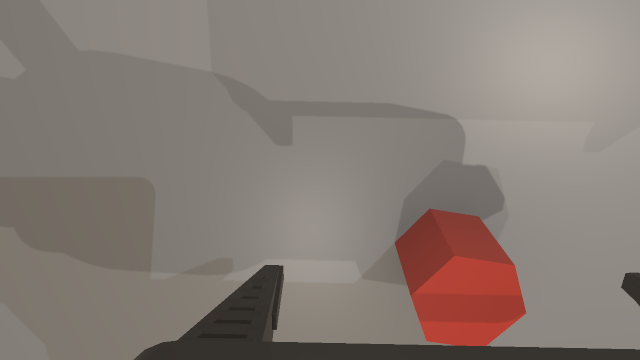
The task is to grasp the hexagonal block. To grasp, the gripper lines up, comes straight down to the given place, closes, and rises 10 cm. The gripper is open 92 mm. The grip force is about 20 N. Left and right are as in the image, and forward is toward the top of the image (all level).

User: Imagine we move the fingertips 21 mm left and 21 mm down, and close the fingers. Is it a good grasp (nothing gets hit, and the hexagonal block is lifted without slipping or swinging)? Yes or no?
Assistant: No

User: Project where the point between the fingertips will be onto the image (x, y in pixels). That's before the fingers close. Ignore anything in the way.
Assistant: (369, 238)

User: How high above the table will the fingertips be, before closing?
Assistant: 21 mm

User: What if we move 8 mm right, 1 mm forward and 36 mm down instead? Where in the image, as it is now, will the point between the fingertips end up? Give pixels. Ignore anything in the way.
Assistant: (446, 214)

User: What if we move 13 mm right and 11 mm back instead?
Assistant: (496, 310)

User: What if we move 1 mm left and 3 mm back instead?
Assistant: (447, 286)
